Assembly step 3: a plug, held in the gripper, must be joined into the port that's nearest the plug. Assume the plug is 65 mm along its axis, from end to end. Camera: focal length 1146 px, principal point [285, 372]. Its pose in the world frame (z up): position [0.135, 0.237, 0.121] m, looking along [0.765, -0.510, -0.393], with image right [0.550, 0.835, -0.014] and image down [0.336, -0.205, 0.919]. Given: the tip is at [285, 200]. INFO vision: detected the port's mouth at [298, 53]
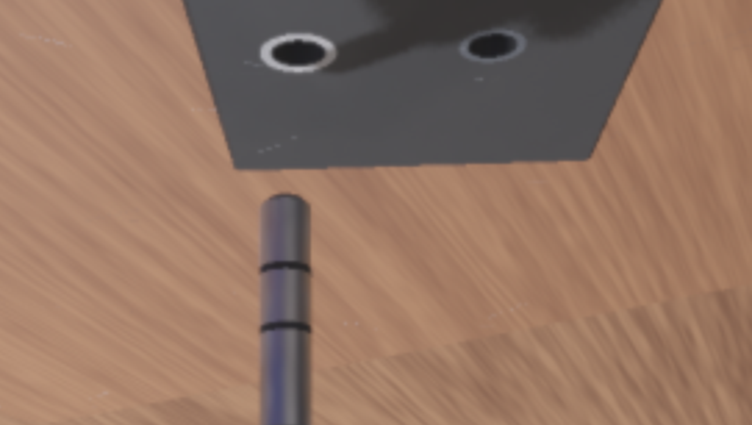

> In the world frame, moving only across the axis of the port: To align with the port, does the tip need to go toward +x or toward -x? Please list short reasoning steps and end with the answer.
Move to the right ≈ 1.6 mm, along [0.54, 0.84, -0.01]
Move further from the camera ≈ -7.1 mm, along [0.82, -0.54, -0.19]
x: 1.6 × 0.54 + -7.1 × 0.82 = -5.0 mm
Final answer: -x
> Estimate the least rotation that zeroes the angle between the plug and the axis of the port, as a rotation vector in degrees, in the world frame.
[0, 0, 0]
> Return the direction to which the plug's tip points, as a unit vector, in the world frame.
[-0.16, 0.09, -0.98]
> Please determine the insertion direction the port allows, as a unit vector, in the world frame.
[-0.16, 0.09, -0.98]
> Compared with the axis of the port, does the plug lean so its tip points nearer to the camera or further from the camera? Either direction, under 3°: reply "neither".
neither
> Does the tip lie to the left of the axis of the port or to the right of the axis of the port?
Left
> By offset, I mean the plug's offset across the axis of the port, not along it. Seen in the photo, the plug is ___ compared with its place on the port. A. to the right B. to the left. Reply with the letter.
B
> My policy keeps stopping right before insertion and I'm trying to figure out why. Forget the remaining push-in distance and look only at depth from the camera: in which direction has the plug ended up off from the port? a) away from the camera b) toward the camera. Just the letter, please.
a
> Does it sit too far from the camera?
Yes.
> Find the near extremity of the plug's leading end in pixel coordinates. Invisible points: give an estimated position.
[285, 193]
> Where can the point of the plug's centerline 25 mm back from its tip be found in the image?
[285, 396]
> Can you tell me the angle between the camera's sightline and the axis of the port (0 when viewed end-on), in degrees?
62°
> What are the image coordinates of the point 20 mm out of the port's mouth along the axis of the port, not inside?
[298, 208]
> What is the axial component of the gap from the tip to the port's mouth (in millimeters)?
16.2 mm
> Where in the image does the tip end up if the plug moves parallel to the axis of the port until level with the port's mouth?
[285, 80]
